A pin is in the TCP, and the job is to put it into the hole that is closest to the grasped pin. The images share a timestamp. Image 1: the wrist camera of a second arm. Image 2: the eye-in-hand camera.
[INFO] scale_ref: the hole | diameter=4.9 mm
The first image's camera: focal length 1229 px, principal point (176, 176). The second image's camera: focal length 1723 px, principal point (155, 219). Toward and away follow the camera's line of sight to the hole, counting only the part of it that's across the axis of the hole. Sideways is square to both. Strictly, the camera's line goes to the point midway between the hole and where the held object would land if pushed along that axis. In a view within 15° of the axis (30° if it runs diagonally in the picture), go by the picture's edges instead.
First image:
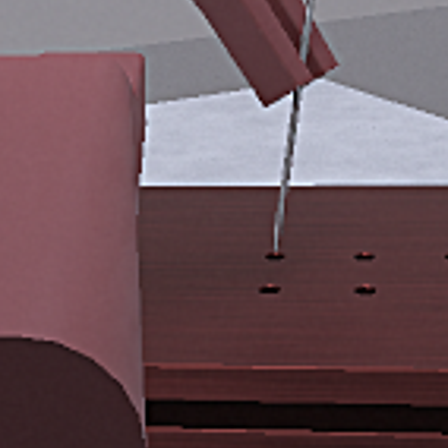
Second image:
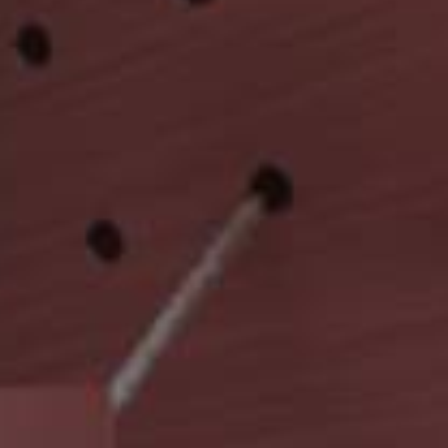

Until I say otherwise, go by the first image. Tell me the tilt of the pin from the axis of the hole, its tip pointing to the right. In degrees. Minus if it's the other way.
-9

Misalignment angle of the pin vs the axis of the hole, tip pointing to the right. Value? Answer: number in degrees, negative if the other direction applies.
-9

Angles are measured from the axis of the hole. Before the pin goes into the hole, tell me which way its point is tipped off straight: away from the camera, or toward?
Toward

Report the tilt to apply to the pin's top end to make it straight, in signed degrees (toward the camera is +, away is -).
+22°

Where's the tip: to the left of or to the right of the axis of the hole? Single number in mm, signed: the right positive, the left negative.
0.1

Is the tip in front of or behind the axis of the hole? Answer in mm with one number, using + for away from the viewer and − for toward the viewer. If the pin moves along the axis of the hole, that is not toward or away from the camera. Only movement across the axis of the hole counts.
0.1
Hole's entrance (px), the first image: (275, 256)
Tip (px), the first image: (275, 251)
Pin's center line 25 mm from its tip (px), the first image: (289, 154)
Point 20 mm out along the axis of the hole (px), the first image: (273, 180)
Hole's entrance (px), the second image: (269, 190)
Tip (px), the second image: (263, 194)
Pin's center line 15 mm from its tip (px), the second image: (192, 292)
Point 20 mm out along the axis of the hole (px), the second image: (159, 244)
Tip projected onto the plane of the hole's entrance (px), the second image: (268, 192)
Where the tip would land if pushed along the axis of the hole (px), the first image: (275, 256)
